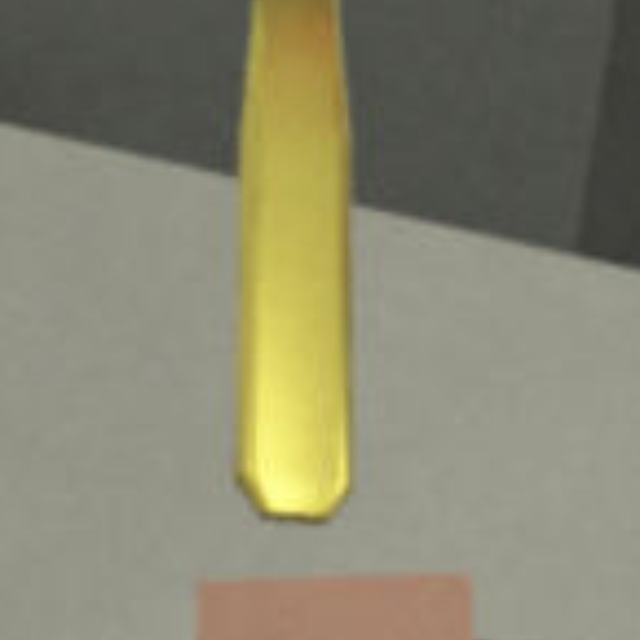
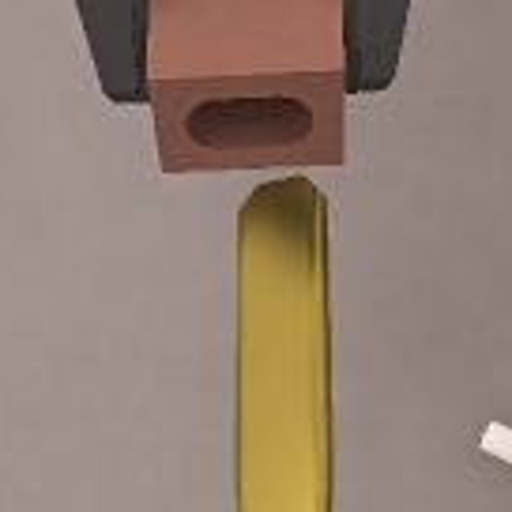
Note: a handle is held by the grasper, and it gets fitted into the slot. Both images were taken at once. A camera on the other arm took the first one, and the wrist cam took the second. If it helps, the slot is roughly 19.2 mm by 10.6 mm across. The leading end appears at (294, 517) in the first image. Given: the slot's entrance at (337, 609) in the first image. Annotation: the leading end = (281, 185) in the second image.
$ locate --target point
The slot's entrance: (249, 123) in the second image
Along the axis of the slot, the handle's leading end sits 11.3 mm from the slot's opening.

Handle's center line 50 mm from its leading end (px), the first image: (295, 140)
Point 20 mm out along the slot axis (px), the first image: (334, 442)
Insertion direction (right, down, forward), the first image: [0.01, 0.95, -0.31]
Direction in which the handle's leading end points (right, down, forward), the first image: [0.00, 0.94, -0.34]
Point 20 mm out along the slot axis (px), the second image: (250, 231)
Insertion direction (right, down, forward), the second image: [-0.01, -0.91, 0.42]
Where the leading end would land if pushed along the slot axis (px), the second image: (280, 126)
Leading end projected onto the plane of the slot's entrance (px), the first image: (295, 612)
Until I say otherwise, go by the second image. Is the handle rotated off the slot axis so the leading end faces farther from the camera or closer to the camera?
Closer
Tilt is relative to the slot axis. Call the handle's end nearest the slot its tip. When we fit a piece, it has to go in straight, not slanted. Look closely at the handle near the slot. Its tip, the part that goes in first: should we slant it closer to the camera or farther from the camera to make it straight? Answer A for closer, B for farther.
B
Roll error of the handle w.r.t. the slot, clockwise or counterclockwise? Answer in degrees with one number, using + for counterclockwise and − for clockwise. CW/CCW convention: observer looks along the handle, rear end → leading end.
17
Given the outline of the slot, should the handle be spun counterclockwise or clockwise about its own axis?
Clockwise
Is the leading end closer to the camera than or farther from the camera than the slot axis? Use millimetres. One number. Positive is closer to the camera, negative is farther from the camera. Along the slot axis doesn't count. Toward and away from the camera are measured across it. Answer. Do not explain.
-0.6
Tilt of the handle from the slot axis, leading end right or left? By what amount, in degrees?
0 degrees
